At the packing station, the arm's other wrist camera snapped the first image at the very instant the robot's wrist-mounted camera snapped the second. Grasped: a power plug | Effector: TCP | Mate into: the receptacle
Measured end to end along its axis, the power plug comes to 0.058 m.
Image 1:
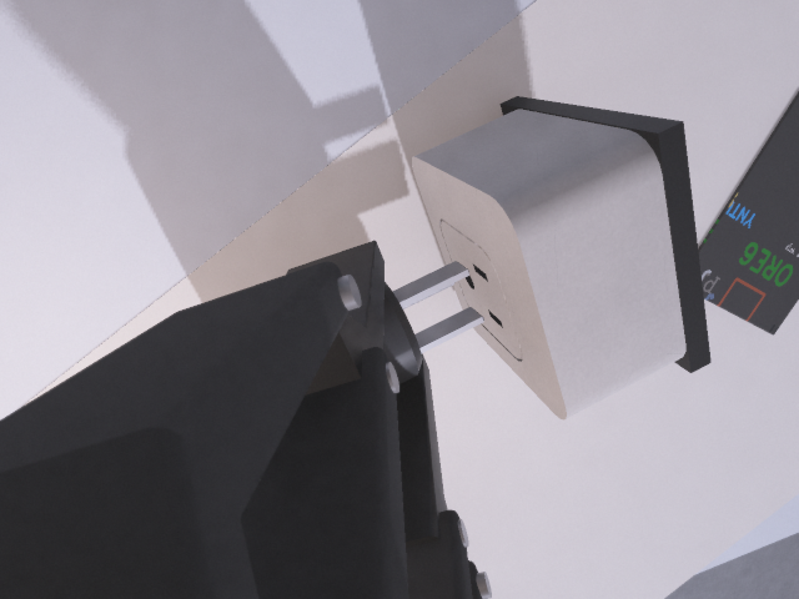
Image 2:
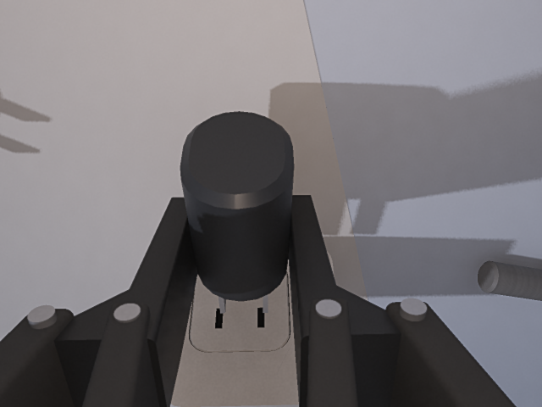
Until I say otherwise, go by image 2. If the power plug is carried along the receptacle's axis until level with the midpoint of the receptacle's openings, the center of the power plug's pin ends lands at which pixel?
(245, 294)
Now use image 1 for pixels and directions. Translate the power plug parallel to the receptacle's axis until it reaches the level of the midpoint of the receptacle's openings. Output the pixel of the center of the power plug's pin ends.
(471, 278)
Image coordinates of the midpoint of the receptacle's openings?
(478, 288)
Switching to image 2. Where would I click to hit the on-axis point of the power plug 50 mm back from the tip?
(238, 175)
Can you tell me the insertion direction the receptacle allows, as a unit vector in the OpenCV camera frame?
[0.01, 0.69, 0.73]
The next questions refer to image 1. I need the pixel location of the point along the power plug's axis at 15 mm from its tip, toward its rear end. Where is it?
(405, 310)
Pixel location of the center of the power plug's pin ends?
(461, 283)
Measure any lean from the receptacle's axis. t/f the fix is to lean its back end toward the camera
false
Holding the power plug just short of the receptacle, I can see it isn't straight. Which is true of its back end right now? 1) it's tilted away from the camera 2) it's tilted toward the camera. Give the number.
2
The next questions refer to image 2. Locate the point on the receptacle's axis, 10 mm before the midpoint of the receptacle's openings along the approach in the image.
(238, 284)
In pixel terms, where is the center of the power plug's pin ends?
(244, 289)
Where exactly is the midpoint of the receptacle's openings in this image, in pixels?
(240, 303)
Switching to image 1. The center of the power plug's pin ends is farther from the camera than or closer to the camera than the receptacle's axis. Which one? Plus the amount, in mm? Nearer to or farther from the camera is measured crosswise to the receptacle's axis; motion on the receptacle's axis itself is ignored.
farther, 2.1 mm
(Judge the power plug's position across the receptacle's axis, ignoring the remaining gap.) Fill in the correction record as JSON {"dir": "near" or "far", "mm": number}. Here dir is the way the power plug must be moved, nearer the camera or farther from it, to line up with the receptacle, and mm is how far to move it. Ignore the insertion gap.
{"dir": "near", "mm": 2.1}
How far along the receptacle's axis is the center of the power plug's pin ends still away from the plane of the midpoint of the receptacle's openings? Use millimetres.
2.7 mm
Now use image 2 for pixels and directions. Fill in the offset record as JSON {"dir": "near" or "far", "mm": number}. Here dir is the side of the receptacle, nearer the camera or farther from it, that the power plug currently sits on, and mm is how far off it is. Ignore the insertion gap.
{"dir": "far", "mm": 3.0}
